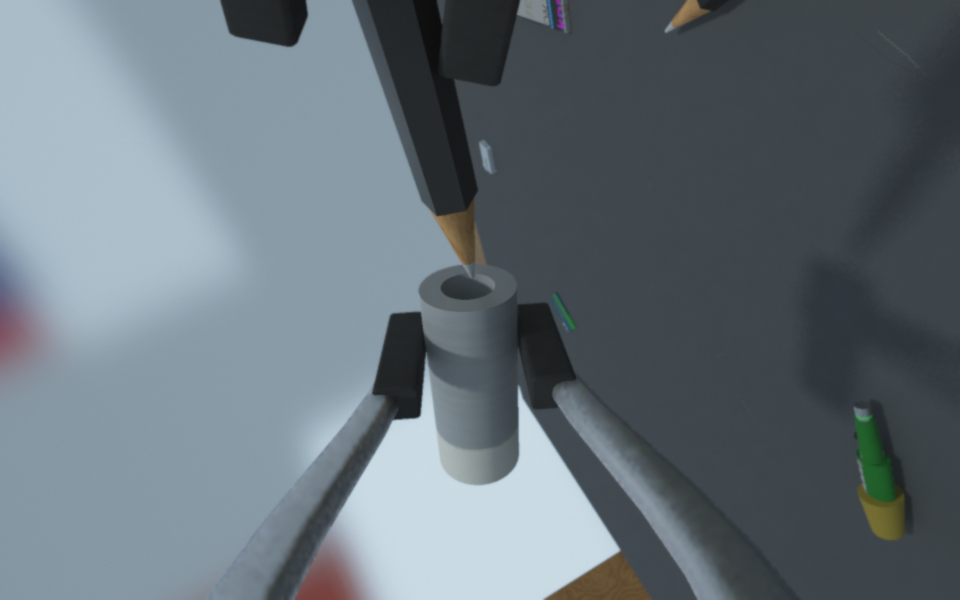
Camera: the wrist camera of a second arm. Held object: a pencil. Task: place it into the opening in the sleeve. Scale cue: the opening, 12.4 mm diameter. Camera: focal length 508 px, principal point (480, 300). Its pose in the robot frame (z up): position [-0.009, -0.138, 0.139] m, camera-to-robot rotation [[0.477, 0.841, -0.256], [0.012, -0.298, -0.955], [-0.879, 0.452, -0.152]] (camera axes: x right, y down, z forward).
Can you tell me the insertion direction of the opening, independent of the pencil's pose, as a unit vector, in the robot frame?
[0.62, -0.74, 0.27]
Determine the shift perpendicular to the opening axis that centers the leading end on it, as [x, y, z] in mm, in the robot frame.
[-1.0, -0.6, 0.9]
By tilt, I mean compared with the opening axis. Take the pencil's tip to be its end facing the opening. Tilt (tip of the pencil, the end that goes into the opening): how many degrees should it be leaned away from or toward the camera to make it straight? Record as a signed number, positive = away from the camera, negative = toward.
-24°
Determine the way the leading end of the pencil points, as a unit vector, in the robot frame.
[0.34, -0.94, -0.01]
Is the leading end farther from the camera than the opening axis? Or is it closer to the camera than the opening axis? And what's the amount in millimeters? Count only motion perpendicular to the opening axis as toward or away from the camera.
0.8 mm closer
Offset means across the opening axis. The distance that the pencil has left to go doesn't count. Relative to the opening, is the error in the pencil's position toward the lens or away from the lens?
Toward the lens
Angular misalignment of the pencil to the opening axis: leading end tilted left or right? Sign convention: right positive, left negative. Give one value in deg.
+8
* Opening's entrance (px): (467, 286)
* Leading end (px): (472, 276)
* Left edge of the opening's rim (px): (440, 287)
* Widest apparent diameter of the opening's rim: 54 px
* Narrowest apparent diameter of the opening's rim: 26 px
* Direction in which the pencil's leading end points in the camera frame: [0.16, 0.56, 0.81]
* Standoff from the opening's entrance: 2.8 mm
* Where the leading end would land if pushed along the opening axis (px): (473, 287)
